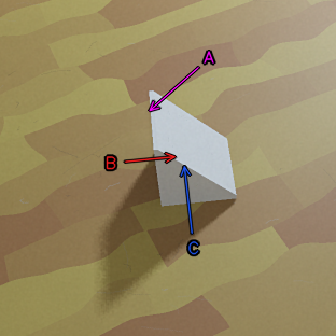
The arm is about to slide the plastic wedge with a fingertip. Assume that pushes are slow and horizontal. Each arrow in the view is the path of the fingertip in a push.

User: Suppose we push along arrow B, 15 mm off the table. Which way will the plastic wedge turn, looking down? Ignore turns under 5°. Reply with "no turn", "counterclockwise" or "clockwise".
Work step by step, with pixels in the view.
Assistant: The push goes from (125, 161) to (174, 156).
In the view, it goes mostly right.
The center of mass is at (183, 155).
The push's line passes through the center of mass.
Pushing right, through the center of mass, slides it with almost no turn.
Answer: no turn
